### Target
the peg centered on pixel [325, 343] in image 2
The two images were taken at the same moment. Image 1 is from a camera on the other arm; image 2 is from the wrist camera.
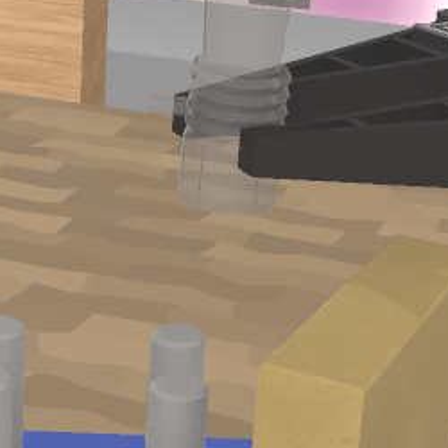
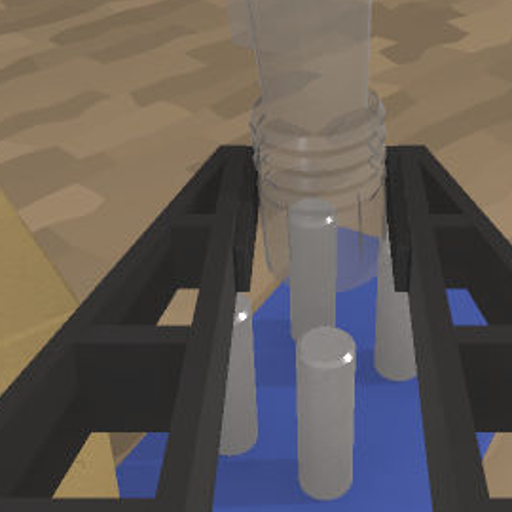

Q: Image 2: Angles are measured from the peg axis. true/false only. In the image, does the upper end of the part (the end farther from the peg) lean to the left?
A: true

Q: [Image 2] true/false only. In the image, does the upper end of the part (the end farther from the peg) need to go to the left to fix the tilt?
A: false

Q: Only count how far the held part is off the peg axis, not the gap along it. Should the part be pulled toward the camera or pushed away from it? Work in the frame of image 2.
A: pushed

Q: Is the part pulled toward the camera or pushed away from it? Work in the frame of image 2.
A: pulled
